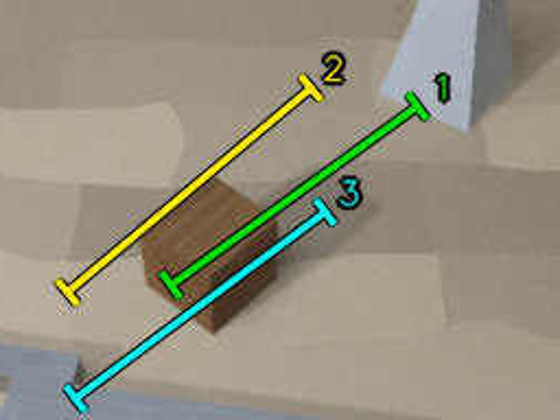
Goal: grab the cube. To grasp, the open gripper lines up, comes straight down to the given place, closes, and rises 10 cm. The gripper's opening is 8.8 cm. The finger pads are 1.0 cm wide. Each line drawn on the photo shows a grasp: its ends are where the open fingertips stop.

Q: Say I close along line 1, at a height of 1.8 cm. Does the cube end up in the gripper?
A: Yes
